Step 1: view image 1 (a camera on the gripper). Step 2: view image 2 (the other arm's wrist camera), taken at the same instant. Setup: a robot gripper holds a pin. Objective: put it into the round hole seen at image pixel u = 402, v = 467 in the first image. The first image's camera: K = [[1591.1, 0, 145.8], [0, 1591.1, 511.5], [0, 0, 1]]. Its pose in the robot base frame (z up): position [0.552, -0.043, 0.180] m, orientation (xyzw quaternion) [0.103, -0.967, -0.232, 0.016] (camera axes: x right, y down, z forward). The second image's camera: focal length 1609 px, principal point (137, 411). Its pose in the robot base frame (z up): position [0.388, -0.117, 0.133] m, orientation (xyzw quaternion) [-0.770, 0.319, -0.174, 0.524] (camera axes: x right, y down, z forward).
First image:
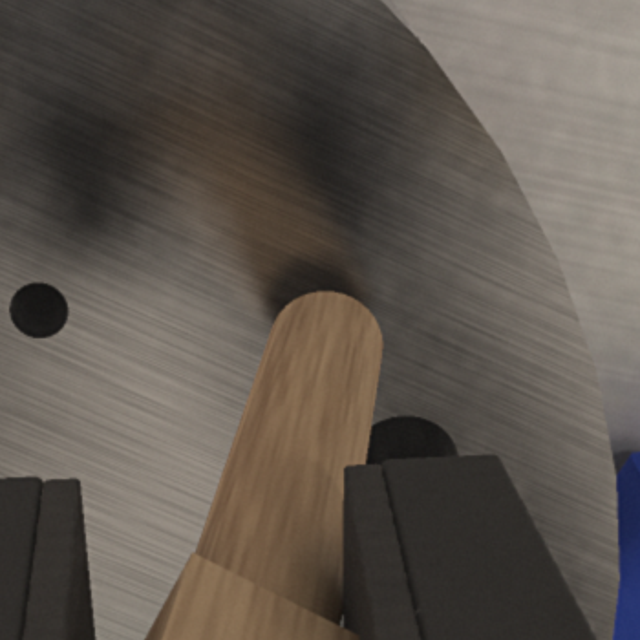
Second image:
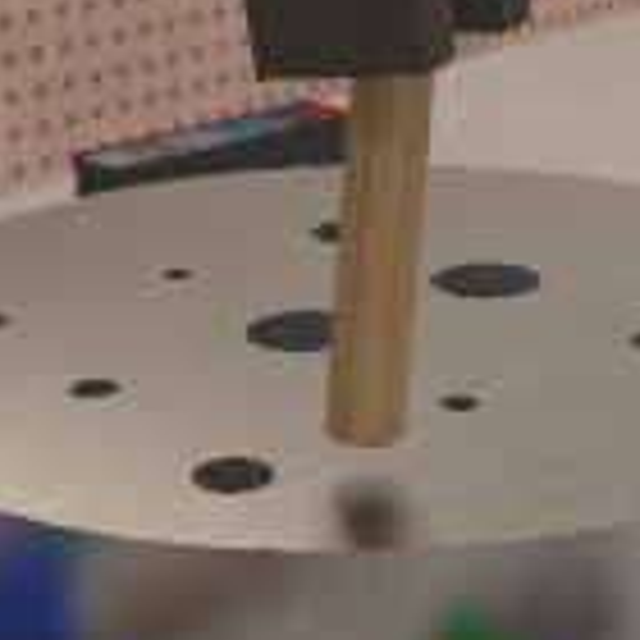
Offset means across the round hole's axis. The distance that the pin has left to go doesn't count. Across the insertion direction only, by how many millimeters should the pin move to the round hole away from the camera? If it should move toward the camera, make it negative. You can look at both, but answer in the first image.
+16.1 mm
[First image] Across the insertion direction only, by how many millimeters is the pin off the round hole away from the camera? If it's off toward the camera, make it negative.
-16.1 mm
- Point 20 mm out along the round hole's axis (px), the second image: (226, 326)
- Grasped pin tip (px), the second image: (363, 438)
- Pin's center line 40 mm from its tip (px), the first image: (274, 552)
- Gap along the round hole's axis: 4.7 mm
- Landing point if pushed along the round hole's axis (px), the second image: (364, 472)
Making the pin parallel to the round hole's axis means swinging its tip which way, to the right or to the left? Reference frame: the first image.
Left
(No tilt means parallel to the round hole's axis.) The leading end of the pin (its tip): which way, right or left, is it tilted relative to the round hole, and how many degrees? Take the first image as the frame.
Right, 9°
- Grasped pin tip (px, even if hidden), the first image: (326, 341)
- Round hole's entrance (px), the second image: (233, 474)
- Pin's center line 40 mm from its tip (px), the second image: (389, 112)
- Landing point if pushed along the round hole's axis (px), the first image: (322, 323)
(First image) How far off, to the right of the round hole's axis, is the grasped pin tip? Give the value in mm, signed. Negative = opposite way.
-3.6
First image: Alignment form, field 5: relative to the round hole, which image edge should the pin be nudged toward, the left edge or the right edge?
Right edge
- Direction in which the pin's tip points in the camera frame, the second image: [-0.04, 0.96, 0.27]
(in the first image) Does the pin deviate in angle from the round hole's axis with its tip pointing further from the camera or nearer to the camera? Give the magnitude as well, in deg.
Further, 3°
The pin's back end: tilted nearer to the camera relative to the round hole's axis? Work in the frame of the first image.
Yes
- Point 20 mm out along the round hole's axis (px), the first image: (433, 571)
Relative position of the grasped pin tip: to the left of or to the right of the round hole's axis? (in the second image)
Right
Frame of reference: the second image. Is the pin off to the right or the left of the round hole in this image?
The right
